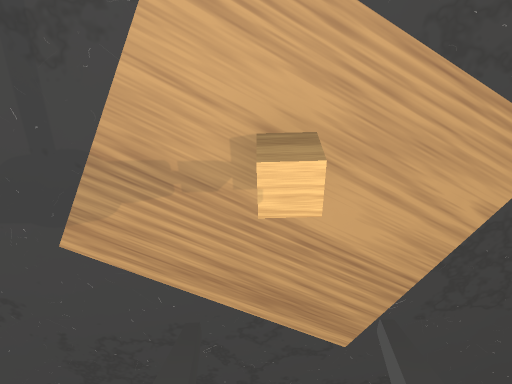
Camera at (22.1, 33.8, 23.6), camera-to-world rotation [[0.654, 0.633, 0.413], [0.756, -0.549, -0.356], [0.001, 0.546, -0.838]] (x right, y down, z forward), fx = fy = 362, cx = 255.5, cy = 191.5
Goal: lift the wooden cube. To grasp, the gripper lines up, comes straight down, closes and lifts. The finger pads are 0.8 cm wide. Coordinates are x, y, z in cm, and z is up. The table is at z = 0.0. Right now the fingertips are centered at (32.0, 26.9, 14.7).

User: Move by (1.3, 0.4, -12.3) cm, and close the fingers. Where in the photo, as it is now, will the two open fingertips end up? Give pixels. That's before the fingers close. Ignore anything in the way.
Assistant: (241, 179) and (341, 177)

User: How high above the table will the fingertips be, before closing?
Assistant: 2.5 cm

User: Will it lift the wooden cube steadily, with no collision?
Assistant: Yes.
